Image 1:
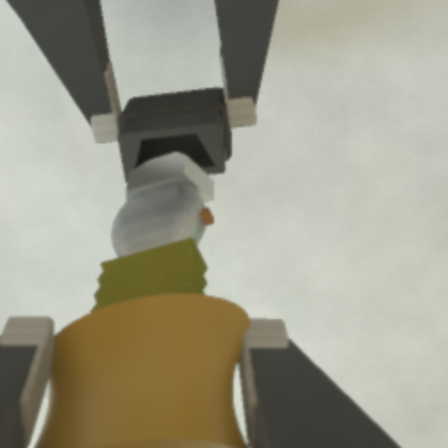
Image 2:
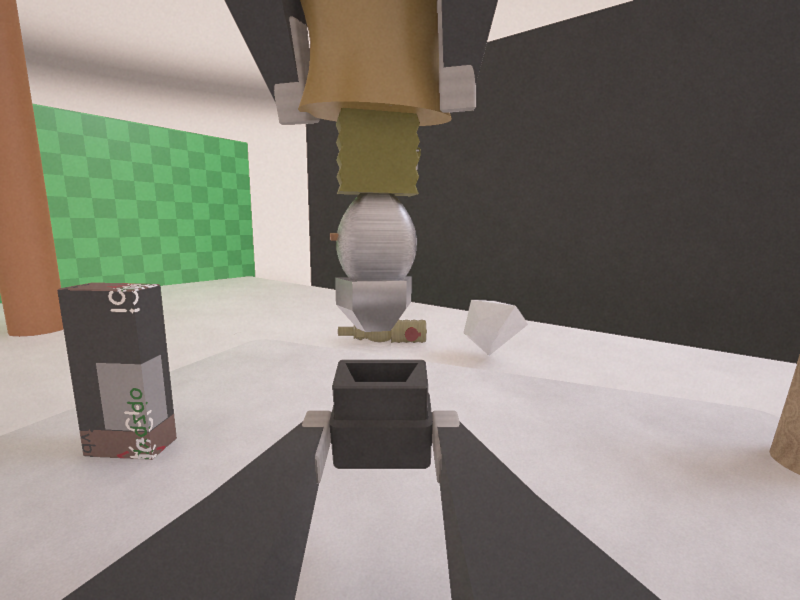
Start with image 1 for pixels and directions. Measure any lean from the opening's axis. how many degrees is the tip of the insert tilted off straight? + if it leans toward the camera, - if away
+13°
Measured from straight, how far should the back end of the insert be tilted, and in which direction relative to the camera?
13°, toward the camera
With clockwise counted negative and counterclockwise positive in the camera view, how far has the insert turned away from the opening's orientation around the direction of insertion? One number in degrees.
+13°
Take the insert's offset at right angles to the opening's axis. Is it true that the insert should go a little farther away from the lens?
Yes
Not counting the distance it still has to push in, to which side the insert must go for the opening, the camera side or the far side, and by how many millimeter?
To the far side, 3 mm.
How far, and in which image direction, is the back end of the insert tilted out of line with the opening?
4° to the right
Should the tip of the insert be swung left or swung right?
It should be swung right.
